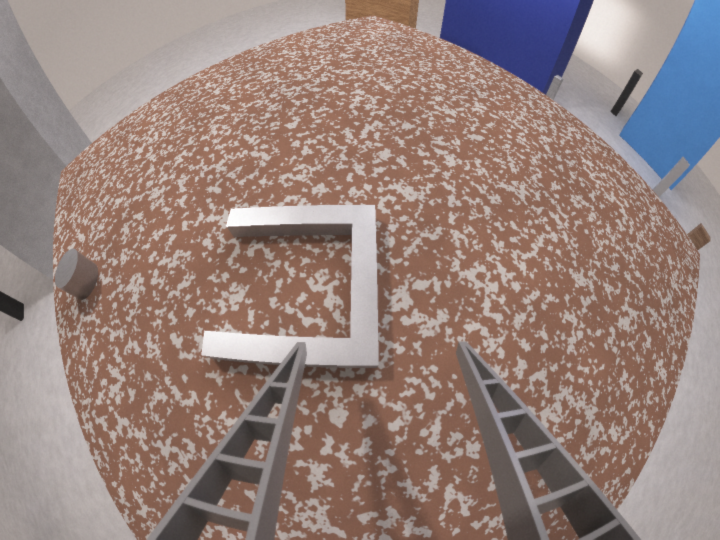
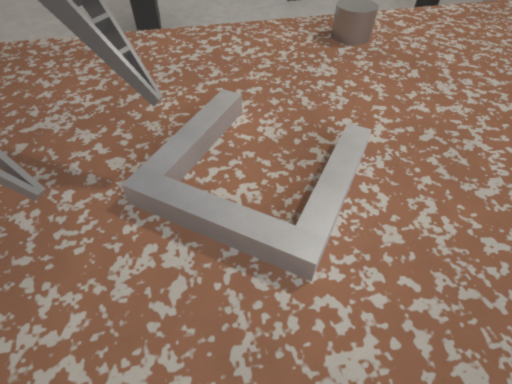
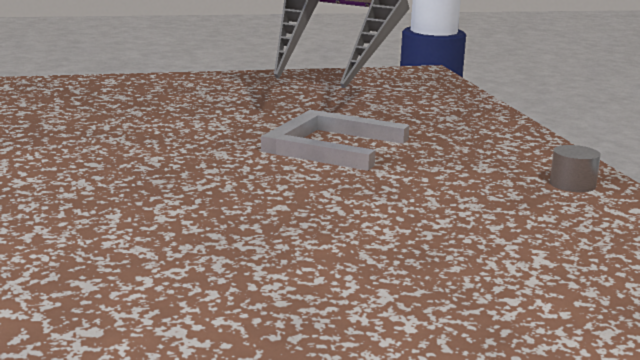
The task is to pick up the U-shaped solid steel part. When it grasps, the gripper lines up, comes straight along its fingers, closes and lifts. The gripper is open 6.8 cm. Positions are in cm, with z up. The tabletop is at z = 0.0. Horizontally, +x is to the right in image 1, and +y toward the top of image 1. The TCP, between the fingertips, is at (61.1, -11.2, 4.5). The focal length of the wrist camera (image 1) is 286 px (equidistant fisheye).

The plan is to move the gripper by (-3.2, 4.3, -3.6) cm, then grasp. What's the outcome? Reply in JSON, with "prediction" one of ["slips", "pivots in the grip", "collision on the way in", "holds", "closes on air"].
{"prediction": "holds"}
